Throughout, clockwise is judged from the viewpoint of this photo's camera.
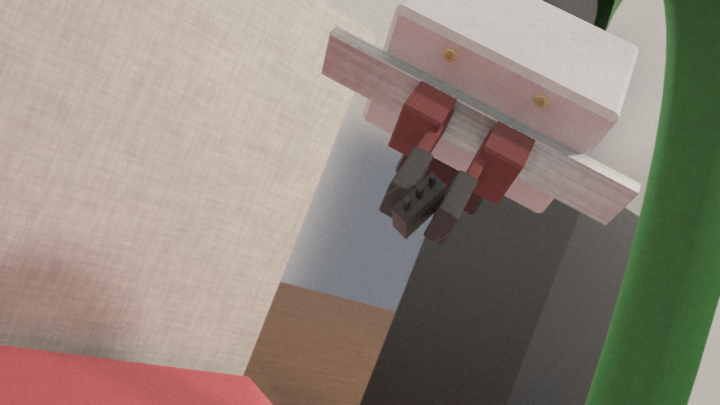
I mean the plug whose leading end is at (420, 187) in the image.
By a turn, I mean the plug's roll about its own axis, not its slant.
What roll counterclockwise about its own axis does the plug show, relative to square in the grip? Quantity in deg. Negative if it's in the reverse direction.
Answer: -17
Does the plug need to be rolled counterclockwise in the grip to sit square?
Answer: Yes
